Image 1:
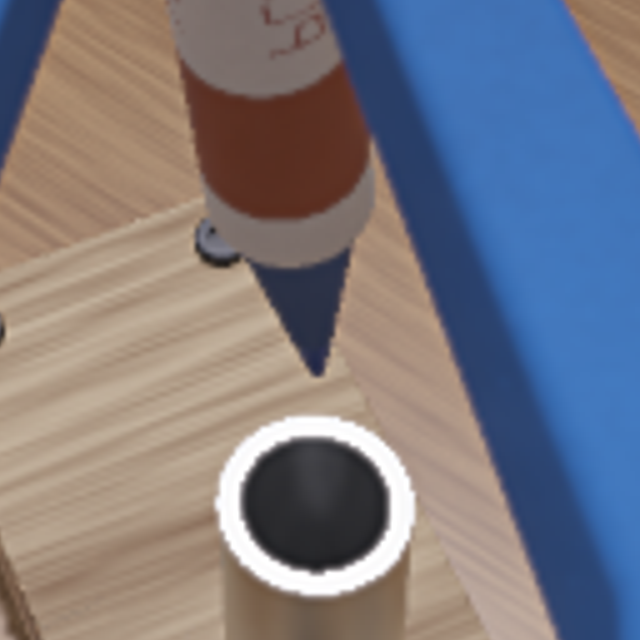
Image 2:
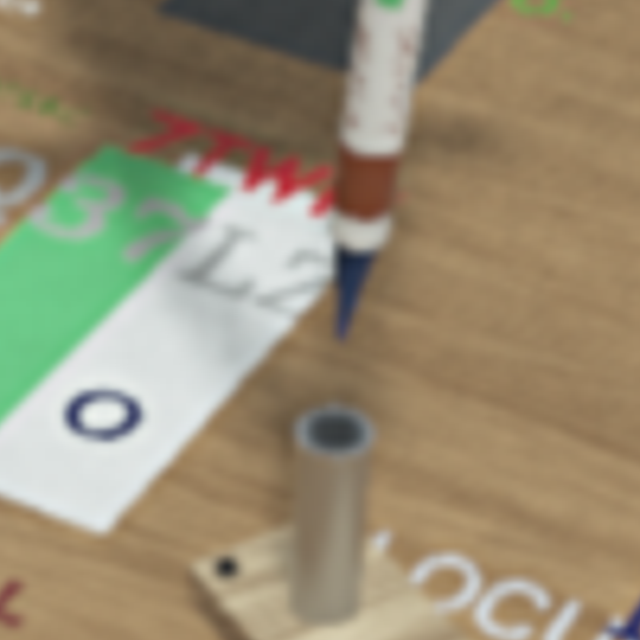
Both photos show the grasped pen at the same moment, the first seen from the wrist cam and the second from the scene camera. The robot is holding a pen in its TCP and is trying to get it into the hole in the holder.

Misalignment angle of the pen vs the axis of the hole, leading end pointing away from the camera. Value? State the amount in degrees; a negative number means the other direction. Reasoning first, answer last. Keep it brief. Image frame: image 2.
If it were straight, the pen would be seen about 53° from end-on
It's seen about 54° from end-on
Its upper end leans 54 - 53 = 1° away from the camera, so its leading end points toward the camera
Answer: -1

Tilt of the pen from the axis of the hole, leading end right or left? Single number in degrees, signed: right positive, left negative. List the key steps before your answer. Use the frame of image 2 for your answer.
Leading end at (340, 339)
50 mm back along its center line: (376, 107)
If it were straight, that would be at (355, 107)
The difference has a component of 21.6 px right
At about 5.84 px/mm, that's 21.6 / 5.84 = 3.7 mm
Its upper end leans asin(3.7 / 50) = 4° that way, so its leading end points left
Answer: -4
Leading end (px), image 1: (317, 370)
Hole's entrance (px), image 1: (315, 503)
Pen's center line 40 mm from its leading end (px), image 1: (268, 54)
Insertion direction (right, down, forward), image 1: [0.10, 0.61, 0.79]
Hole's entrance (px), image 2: (335, 431)
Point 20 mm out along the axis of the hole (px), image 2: (340, 346)
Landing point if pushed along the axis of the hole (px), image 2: (334, 431)
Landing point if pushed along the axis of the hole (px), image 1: (315, 505)
